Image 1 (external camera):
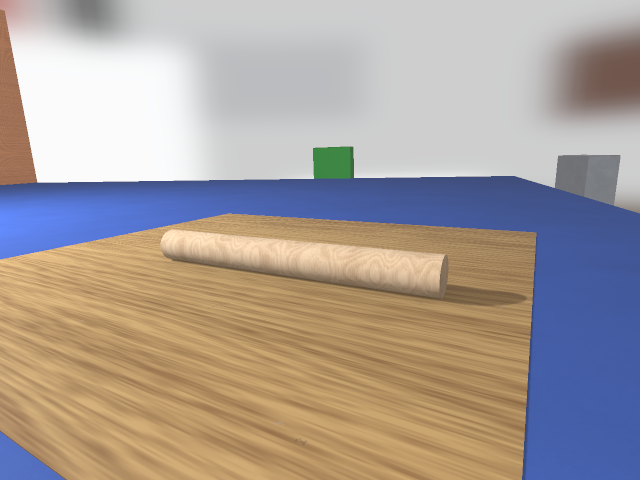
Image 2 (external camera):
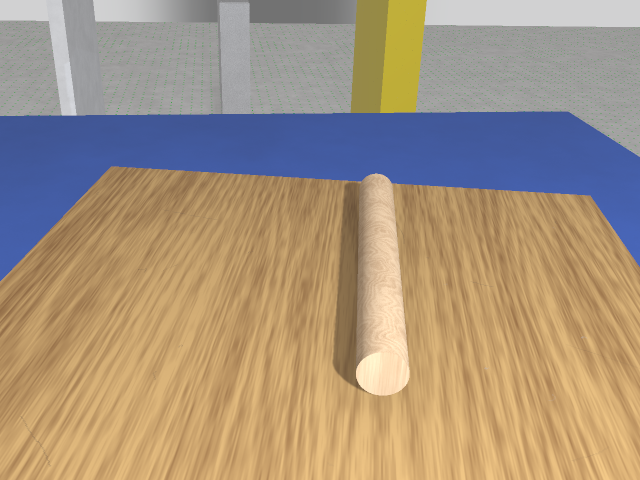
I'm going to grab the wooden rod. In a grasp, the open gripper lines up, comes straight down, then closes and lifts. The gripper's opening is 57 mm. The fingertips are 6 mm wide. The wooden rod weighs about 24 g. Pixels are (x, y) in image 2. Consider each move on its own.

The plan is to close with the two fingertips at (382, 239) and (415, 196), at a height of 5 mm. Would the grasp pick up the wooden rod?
No

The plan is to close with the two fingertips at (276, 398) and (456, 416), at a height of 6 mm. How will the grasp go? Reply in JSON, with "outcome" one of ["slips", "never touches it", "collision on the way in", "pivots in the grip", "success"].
{"outcome": "never touches it"}

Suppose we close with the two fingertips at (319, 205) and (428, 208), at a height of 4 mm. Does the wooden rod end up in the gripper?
Yes.
